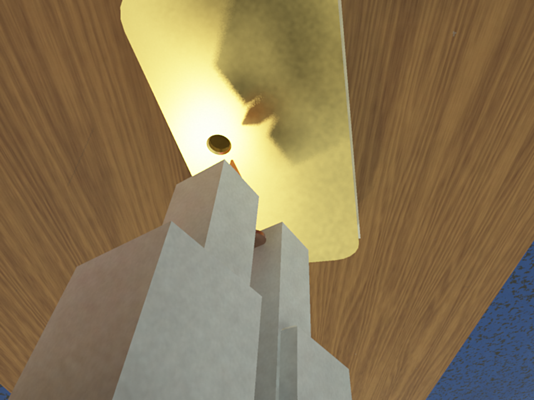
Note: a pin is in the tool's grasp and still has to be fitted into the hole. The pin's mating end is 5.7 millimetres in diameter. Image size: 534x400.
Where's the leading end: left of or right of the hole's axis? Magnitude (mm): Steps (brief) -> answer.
Leading end at [231, 160], hole at [218, 144]
Gap along the axis ≈ 9.2 mm
Pushed straight in, it lands at [235, 141]
Its miss has a component of 15.6 px right
Scale that way ≈ 3.29 px/mm
Offset = 15.6 / 3.29 = 4.7 mm
So: 4.7 mm right
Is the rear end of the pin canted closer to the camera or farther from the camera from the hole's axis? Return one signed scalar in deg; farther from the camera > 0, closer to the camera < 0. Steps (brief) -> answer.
Leading end at [231, 160]
10 mm back along its center line: [235, 189]
If it were straight, that would be at [227, 183]
The difference has a component of 6.1 px farther from the camera
At about 2.71 px/mm, that's 6.1 / 2.71 = 2.3 mm
Its rear end leans asin(2.3 / 10) = 13° that way, so its leading end points closer to the camera
So: 13
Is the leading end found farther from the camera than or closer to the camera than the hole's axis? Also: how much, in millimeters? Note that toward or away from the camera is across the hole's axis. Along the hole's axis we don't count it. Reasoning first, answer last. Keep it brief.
Leading end at [231, 160], hole at [218, 144]
Gap along the axis ≈ 9.2 mm
Pushed straight in, it lands at [235, 141]
Its miss has a component of 7.2 px closer to the camera
Scale that way ≈ 2.64 px/mm
Offset = 7.2 / 2.64 = 2.7 mm
So: 2.7 mm closer
